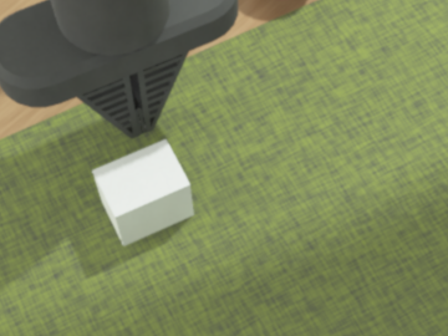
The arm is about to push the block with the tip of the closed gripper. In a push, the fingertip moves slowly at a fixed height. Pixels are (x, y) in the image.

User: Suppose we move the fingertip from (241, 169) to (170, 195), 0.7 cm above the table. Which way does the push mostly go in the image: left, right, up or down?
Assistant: left

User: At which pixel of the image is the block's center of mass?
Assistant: (144, 193)

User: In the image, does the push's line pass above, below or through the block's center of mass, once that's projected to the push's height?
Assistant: Through it

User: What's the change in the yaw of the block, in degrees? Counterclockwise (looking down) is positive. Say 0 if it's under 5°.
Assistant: 0
